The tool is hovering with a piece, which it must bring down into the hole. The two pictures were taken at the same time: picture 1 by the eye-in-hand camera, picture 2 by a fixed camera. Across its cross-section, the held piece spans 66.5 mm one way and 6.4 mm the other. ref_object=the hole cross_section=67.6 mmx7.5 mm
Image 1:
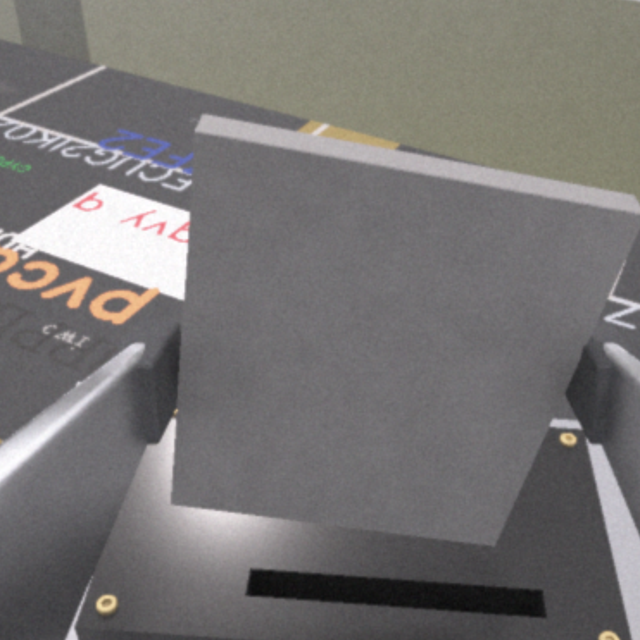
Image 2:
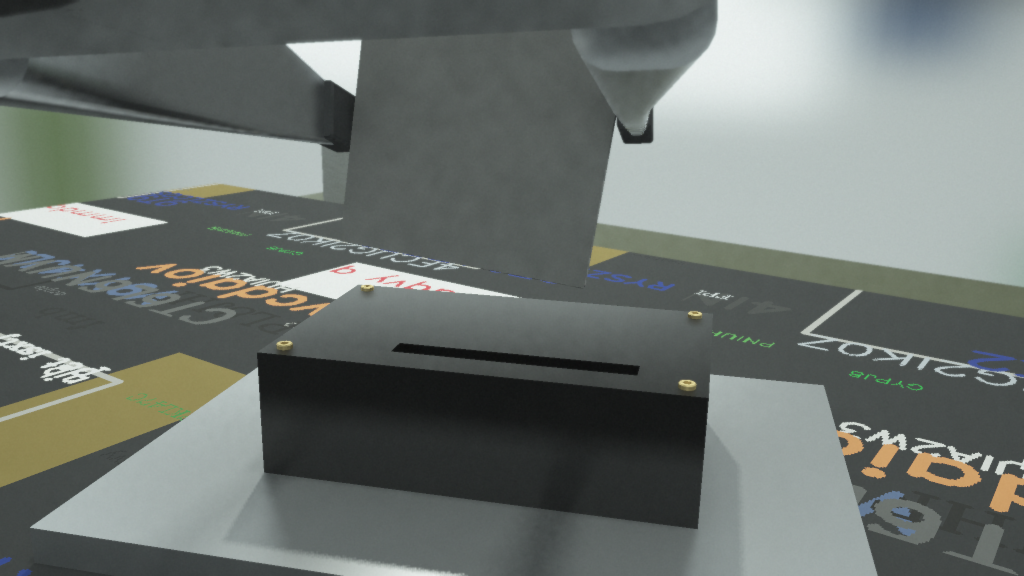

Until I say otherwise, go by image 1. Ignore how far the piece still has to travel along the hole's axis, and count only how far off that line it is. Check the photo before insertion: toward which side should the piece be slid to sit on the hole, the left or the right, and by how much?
The right, 15 mm

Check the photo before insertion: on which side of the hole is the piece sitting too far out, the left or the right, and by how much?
The left, 15 mm

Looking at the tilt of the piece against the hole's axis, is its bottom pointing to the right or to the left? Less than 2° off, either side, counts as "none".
Left

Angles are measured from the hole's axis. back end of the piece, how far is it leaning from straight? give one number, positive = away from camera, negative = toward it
+2°

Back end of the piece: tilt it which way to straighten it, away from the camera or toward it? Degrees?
Toward the camera, 2°

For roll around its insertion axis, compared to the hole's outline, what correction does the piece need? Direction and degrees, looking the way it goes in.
Clockwise 2°
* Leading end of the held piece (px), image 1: (336, 514)
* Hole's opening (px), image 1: (396, 592)
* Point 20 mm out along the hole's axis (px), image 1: (405, 538)
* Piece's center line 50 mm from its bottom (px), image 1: (387, 320)
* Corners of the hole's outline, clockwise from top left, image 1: (250, 568), (543, 589), (547, 618), (244, 596)
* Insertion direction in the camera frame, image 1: [-0.07, 0.76, 0.64]
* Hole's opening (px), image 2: (513, 358)
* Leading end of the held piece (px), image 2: (462, 262)
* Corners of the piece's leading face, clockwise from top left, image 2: (340, 241), (348, 237), (586, 283), (583, 289)
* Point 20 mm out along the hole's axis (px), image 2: (515, 287)
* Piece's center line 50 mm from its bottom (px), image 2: (489, 71)
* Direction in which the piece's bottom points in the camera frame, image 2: [-0.15, 0.95, 0.26]
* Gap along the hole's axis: 26 mm
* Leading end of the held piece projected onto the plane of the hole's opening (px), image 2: (461, 353)
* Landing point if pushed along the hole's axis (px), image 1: (332, 587)

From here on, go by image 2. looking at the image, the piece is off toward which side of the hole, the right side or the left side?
the left side
